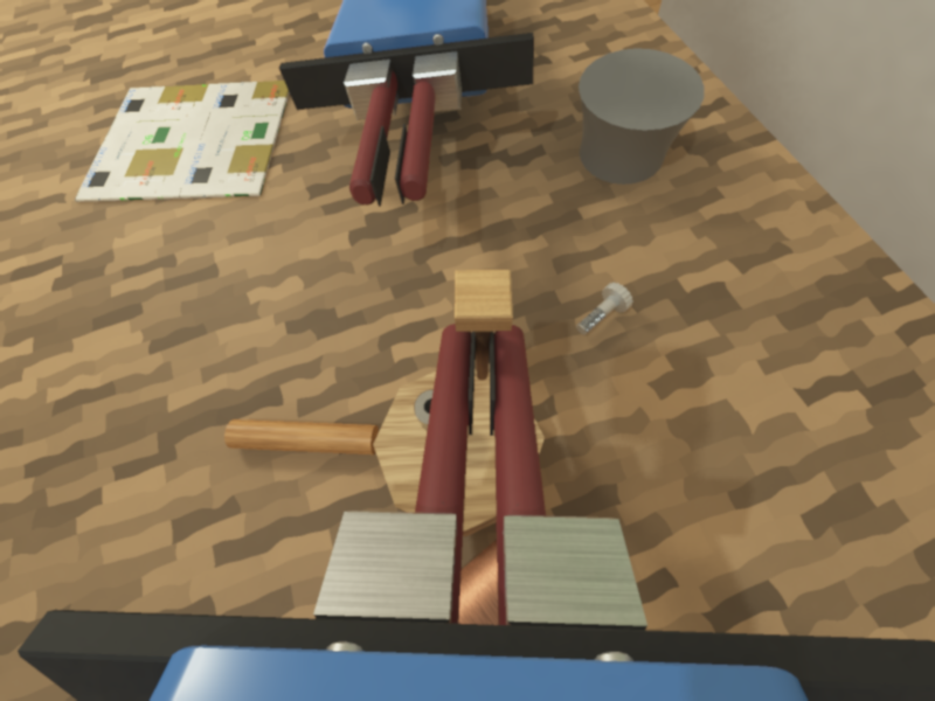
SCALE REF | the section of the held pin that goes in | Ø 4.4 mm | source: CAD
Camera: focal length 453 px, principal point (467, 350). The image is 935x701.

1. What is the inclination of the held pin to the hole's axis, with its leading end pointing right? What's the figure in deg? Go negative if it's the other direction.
-3
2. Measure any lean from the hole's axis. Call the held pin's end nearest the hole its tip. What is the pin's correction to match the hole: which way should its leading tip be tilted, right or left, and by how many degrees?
Right, 3 degrees
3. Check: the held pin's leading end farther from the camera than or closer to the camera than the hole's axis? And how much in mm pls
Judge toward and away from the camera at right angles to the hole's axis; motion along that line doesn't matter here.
6 mm farther
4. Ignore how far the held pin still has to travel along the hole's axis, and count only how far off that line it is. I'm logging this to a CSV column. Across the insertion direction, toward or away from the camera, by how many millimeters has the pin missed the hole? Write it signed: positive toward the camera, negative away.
-6
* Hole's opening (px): (431, 406)
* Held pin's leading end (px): (482, 374)
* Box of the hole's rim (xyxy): [423, 398, 439, 414]
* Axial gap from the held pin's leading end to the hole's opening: 0 mm
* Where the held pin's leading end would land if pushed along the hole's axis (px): (482, 375)
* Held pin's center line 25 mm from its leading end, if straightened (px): (478, 344)
